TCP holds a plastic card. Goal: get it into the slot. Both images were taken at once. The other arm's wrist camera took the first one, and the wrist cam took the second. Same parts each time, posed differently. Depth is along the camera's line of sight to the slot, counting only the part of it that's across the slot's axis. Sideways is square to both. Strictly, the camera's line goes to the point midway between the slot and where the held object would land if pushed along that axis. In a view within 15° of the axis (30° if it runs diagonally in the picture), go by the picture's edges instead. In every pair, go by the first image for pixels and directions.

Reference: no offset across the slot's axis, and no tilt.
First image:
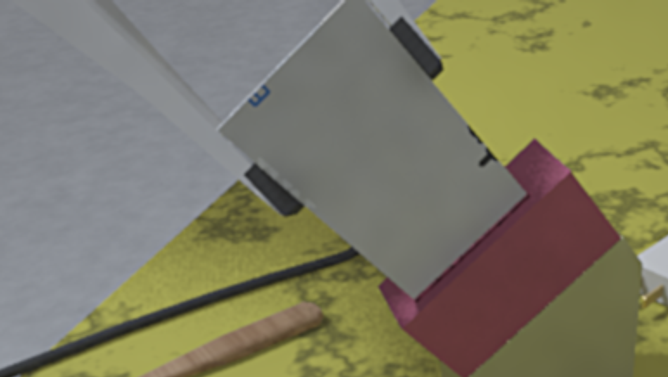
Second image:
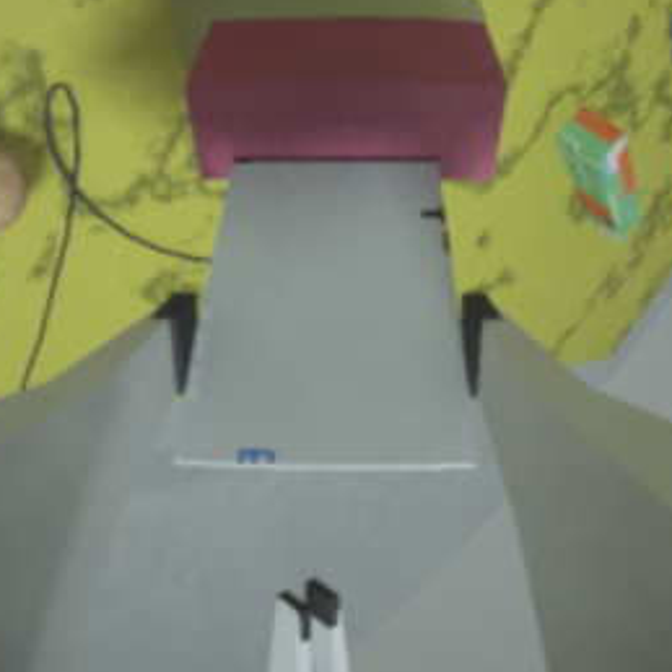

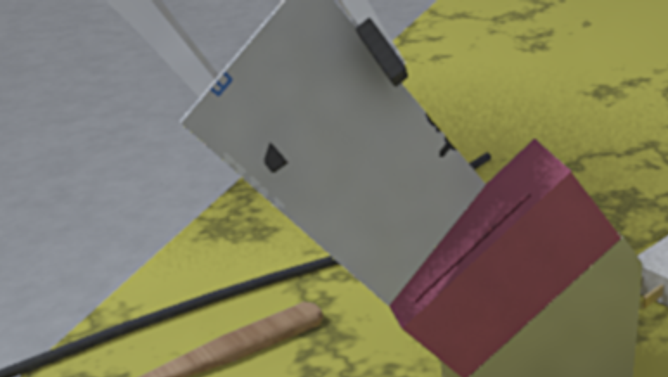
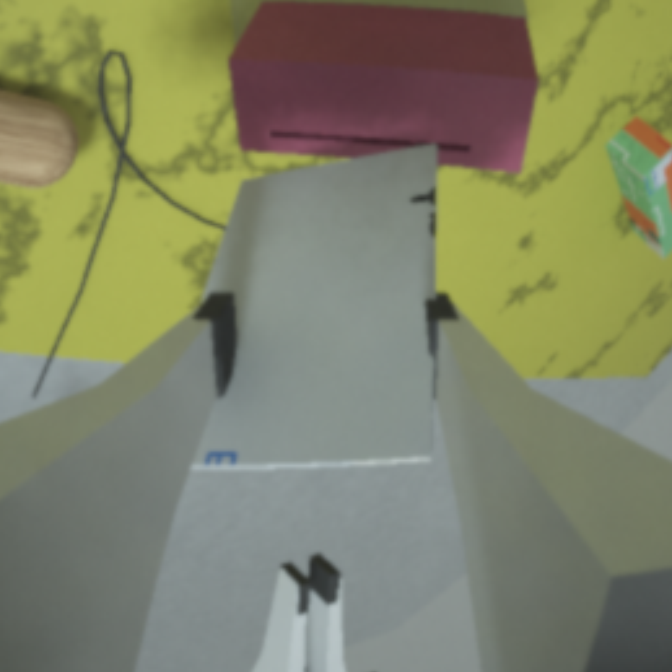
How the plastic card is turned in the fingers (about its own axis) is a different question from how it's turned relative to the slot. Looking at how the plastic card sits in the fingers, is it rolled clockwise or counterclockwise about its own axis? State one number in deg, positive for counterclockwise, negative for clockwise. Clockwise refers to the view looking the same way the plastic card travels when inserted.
+17
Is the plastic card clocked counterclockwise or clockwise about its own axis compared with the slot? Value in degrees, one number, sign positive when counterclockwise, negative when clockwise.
+17
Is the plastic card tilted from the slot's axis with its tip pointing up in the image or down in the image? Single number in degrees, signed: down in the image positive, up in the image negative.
+2
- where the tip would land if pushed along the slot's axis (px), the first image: (455, 263)
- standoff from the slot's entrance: 10.7 mm

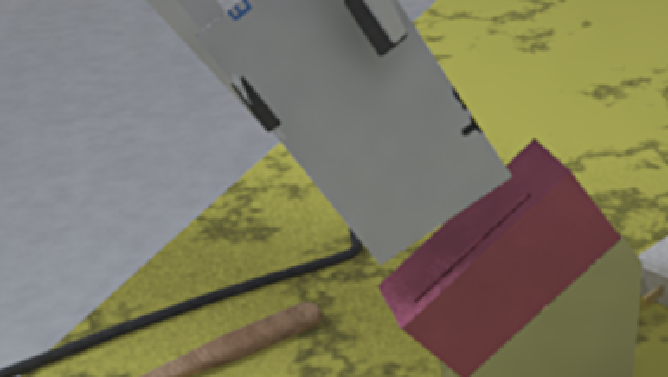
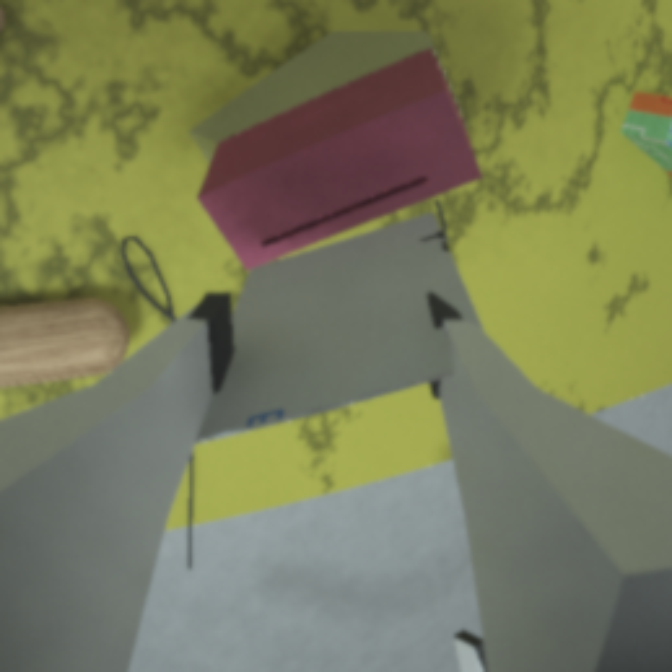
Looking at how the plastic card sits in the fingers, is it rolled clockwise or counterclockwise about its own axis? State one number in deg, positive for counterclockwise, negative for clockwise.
+18
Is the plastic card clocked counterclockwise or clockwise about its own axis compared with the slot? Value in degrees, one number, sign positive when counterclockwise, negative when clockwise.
-7
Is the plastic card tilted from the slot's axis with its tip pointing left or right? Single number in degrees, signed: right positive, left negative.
-8
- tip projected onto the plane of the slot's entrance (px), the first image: (471, 248)
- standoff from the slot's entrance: 15.2 mm

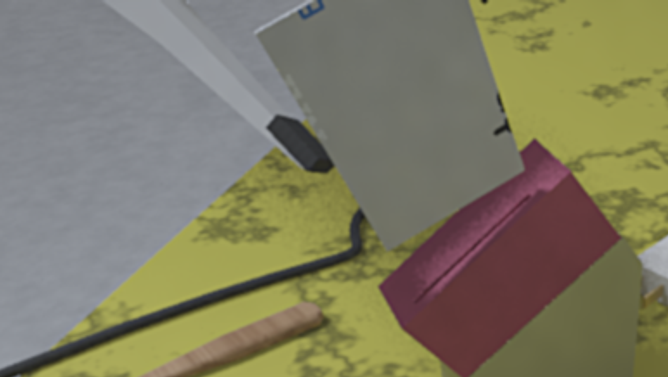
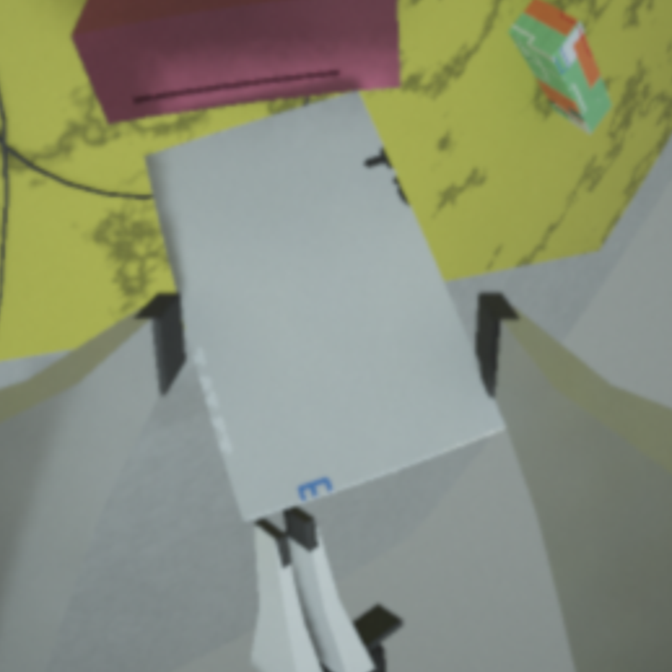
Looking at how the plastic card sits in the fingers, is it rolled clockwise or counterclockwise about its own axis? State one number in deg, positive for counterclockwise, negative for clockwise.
0
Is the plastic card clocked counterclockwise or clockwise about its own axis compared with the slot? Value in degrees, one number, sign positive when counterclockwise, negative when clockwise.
-1
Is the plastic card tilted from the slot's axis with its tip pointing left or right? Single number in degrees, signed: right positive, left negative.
-14
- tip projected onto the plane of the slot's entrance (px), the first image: (482, 237)
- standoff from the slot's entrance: 15.4 mm
